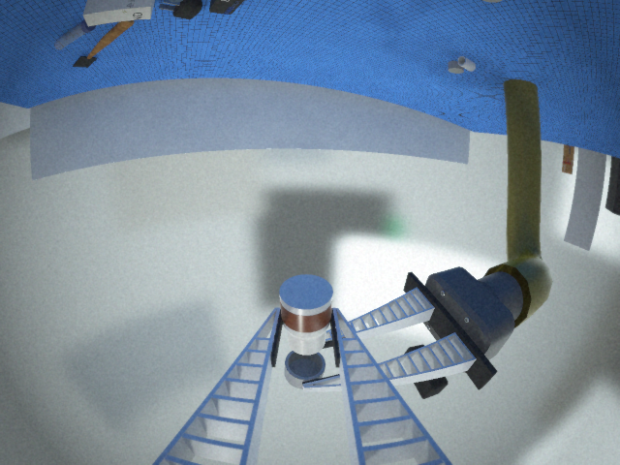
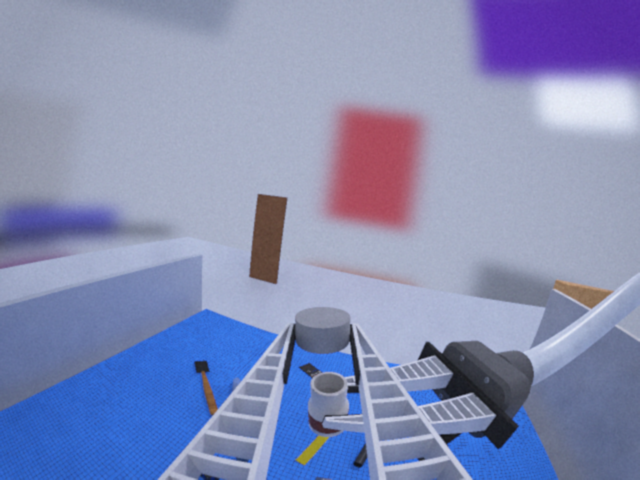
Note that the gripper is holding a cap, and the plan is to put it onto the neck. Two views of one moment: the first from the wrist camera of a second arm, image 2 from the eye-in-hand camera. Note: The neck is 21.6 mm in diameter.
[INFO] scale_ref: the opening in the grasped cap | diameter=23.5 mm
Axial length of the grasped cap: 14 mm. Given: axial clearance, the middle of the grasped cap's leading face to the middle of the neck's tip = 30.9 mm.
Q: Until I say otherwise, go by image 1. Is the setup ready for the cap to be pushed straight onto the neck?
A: Not yet. Swing the cap's tail end 6 degrees right, pivoting on its leading end. Move the cap 0.9 mm right and 3.8 mm towards the camera. Then push it straight on.
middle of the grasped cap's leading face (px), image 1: (305, 362)
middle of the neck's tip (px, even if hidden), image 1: (306, 340)
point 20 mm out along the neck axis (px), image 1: (306, 358)
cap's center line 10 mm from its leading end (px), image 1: (304, 370)
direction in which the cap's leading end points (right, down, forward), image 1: [0.10, -0.89, -0.44]
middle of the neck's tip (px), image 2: (329, 383)
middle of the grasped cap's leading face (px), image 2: (322, 340)
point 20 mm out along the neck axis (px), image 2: (329, 357)
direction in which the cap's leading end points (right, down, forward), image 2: [0.00, 1.00, 0.10]
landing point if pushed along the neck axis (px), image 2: (322, 382)
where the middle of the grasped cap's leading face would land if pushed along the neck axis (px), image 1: (304, 335)
